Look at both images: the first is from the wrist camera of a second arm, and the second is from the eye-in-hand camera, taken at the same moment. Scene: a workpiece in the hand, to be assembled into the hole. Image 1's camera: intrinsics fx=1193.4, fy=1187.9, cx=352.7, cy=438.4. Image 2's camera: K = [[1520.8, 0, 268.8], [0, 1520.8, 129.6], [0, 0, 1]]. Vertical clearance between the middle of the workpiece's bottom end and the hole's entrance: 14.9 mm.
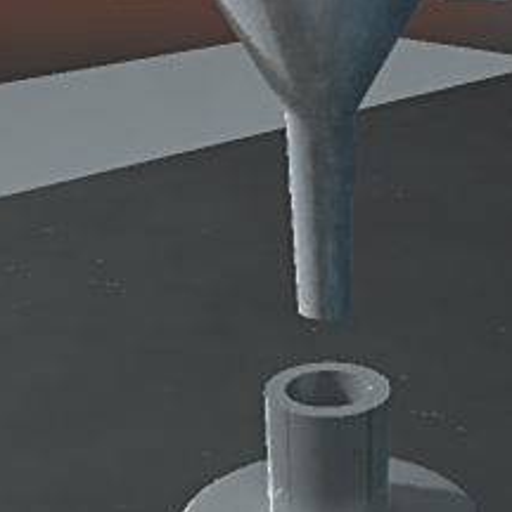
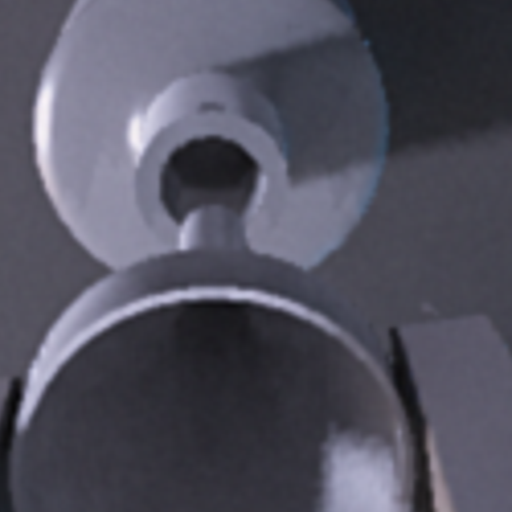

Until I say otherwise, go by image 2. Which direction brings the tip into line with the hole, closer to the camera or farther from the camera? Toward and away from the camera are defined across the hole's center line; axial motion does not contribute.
Closer

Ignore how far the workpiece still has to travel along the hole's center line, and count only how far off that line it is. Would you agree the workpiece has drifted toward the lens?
No

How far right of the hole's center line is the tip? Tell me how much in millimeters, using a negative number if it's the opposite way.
0.4
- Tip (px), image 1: (324, 309)
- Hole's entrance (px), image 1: (327, 388)
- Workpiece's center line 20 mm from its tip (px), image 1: (322, 186)
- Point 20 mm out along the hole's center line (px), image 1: (325, 275)
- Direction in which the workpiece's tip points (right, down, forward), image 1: [0.01, 0.88, 0.47]
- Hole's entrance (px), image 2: (211, 186)
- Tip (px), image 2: (213, 236)
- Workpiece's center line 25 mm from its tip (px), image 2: (213, 312)
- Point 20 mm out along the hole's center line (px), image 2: (210, 235)
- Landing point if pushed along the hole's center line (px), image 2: (214, 199)
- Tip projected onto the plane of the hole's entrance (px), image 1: (326, 393)
